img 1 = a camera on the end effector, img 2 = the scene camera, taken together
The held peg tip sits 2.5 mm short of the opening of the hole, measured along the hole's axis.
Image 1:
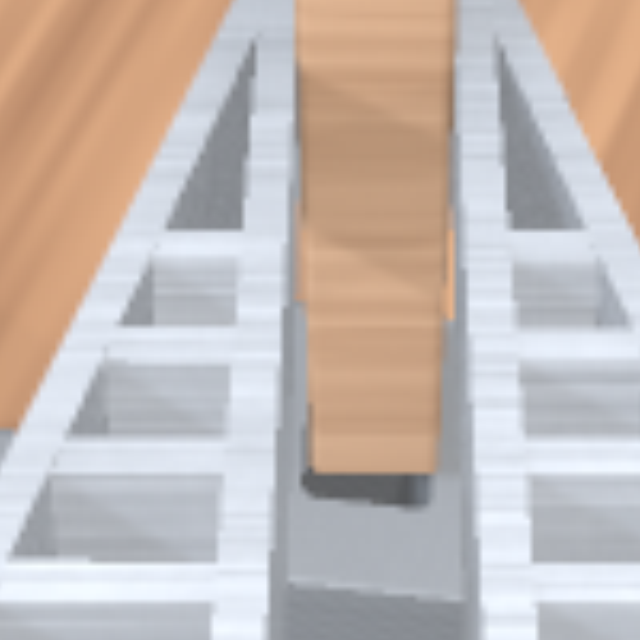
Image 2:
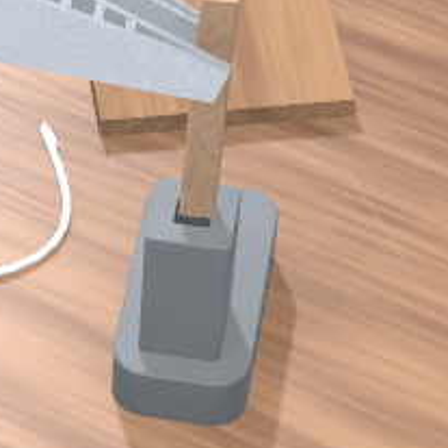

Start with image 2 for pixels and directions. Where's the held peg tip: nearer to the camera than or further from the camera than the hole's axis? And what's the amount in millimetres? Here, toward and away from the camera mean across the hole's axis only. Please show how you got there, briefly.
Image 2: bottom at [197, 205], hole at [193, 212]
Image 1: bottom at [375, 416], hole at [369, 443]
Let g be the gap along the axis, d the offset away from image 2's camera, and s the offset to the right in image 2
s ≈ 0.9 mm
In image 2 it looks 1.6 mm out along the axis: 0.69 g + 0.72 d = 1.6
In image 1 it looks -0.2 mm across the axis (right is positive): -0.94 d - 0.33 s = -0.2
Solving: g = 2.4 mm, d = -0.1 mm
Answer: nearer, 0.1 mm
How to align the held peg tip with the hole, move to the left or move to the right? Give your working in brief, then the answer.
Bottom at [197, 205], hole at [193, 212]
Gap along the axis ≈ 2.5 mm
Pushed straight in, it lands at [197, 212]
Its miss has a component of 3.6 px to the right
Scale that way ≈ 3.93 px/mm
Offset = 3.6 / 3.93 = 0.9 mm
Answer: left
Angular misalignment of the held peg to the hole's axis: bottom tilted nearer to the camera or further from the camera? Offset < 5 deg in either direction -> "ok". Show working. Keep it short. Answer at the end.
If it were straight, the held peg would be seen about 44° from end-on
It's seen about 53° from end-on
Its top leans 53 - 44 = 9° further from the camera, so its bottom points nearer to the camera
Answer: nearer
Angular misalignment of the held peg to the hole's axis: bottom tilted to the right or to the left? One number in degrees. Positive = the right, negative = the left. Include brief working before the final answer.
Bottom at [197, 205]
50 mm back along its center line: [215, 38]
If it were straight, that would be at [209, 58]
The difference has a component of 4.5 px to the right
At about 4.18 px/mm, that's 4.5 / 4.18 = 1.1 mm
Its top leans asin(1.1 / 50) = 1° that way, so its bottom points to the left
Answer: -1
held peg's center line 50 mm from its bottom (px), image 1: [376, 5]
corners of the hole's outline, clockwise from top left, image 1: [308, 377], [435, 392], [431, 510], [300, 496]
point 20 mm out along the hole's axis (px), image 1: [414, 309]
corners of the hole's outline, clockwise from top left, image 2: [178, 196], [214, 201], [209, 228], [172, 223]
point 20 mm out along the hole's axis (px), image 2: [198, 155]
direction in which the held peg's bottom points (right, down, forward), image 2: [-0.02, 0.69, 0.72]
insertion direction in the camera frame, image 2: [0.02, 0.58, 0.81]
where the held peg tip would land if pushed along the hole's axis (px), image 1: [369, 431]
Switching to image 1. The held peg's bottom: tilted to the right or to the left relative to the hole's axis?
right
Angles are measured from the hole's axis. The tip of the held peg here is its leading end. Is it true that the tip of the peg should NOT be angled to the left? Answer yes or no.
no
